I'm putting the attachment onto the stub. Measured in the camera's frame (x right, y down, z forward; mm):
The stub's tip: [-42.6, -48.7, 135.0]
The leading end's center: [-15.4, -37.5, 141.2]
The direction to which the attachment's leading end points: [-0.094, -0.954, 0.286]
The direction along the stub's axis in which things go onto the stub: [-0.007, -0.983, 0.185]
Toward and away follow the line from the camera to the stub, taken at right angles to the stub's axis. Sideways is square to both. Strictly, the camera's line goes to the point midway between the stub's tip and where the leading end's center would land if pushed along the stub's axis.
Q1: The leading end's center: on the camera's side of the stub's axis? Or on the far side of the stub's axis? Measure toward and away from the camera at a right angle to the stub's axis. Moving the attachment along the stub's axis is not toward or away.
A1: far side
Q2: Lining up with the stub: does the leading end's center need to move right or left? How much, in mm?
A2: left, 28 mm
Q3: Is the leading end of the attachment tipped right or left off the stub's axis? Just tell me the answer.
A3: left
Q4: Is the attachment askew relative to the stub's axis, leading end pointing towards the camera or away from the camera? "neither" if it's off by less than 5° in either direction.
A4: away
